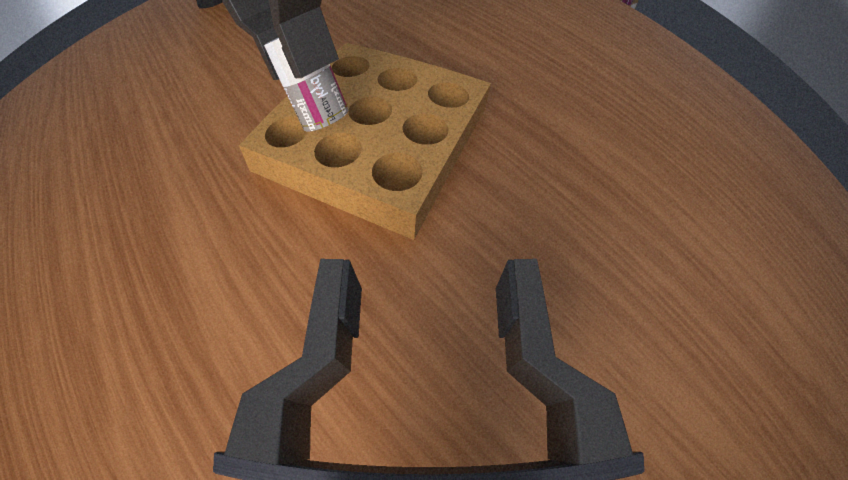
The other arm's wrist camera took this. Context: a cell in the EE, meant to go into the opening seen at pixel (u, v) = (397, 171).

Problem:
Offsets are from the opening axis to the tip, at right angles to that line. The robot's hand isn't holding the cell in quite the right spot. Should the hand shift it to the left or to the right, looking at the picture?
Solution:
It should shift it to the right.
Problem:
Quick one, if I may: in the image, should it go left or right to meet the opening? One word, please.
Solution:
right
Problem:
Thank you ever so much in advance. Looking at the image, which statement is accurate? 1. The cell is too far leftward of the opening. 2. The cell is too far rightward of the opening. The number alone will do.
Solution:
1
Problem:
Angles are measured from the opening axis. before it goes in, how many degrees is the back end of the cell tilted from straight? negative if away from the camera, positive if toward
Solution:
-23°
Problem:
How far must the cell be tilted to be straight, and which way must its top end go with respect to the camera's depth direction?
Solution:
23 degrees, top end toward the camera
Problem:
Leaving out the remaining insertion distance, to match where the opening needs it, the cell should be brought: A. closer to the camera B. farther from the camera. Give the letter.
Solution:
A
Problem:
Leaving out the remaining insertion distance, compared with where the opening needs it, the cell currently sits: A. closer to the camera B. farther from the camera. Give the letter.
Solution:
B
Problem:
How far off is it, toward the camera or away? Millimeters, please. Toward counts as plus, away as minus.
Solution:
-24 mm
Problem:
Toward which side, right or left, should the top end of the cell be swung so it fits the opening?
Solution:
right
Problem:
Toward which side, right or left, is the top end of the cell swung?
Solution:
left
